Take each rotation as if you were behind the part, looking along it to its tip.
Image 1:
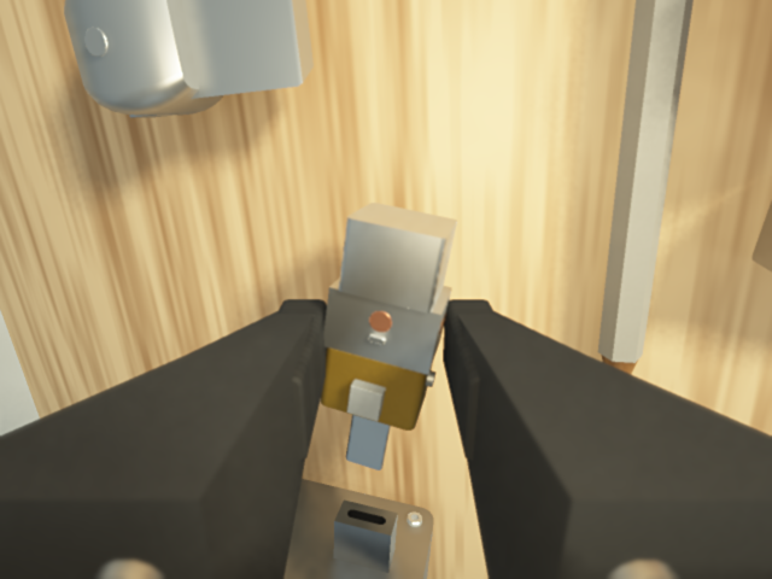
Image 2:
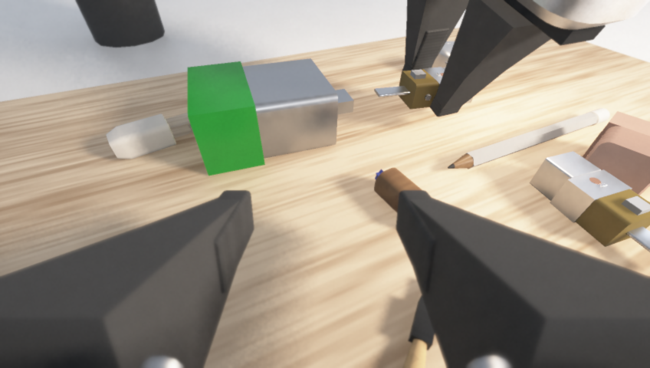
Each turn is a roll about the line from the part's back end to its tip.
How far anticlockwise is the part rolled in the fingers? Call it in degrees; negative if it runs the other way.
-15
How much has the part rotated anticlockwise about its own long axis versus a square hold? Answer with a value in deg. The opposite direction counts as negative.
-15
